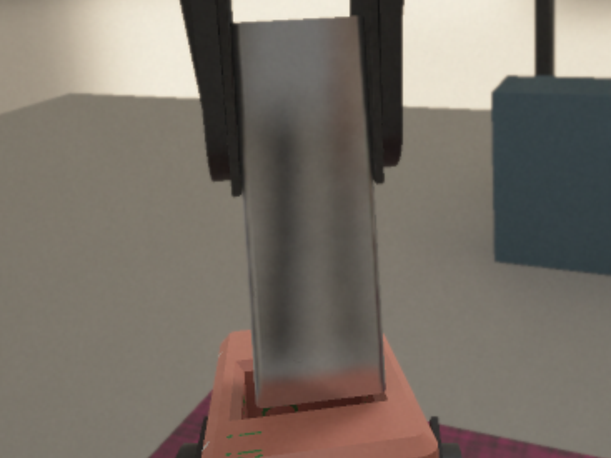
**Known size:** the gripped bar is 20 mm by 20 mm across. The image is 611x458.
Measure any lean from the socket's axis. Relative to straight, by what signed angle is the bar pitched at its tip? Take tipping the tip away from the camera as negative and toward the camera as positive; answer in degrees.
-3°
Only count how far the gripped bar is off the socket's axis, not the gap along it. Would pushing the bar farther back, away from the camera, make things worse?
No
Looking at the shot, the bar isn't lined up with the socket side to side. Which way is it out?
Right
